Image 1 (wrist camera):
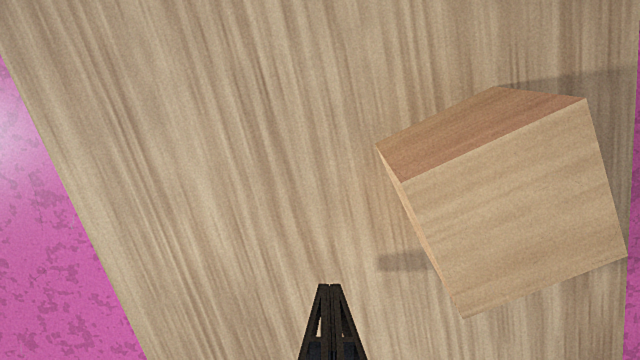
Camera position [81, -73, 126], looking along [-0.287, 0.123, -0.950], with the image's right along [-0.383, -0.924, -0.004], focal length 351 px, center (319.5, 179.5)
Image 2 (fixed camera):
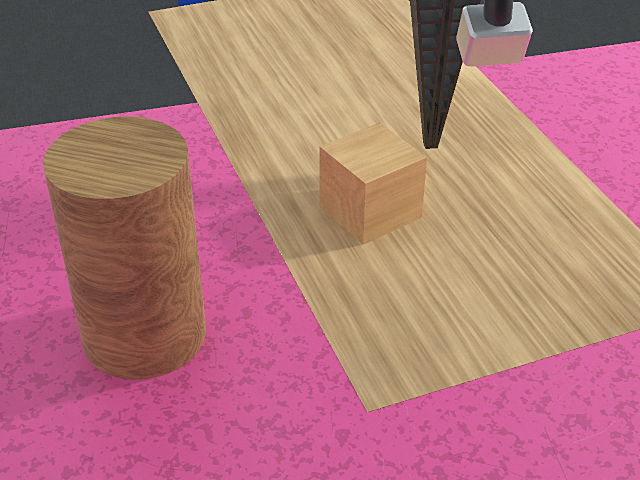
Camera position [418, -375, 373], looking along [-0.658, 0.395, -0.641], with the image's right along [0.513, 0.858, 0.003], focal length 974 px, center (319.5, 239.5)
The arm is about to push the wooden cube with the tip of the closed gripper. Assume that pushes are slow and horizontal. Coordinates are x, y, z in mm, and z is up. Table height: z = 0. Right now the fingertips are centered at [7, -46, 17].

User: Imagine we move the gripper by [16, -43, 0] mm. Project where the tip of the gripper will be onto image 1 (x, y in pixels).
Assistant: [430, 214]

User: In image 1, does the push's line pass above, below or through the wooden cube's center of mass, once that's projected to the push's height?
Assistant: Through it

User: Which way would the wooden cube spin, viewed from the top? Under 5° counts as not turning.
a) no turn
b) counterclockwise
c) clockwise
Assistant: a
